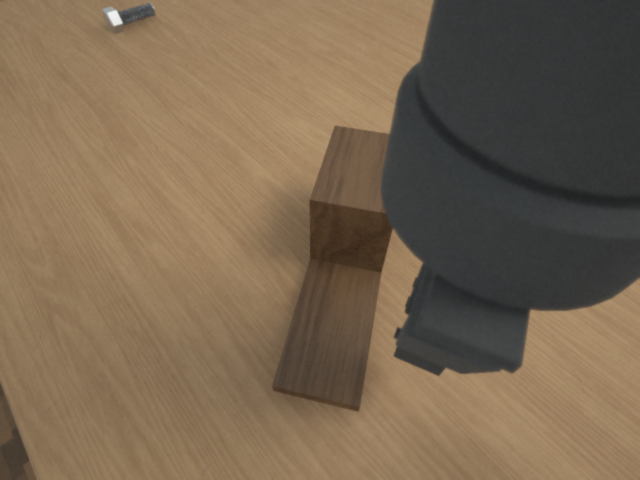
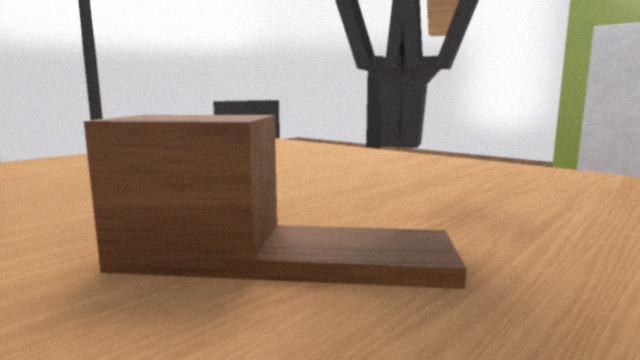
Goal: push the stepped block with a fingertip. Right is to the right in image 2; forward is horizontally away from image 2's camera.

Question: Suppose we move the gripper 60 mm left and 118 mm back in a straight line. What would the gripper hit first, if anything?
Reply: Nothing
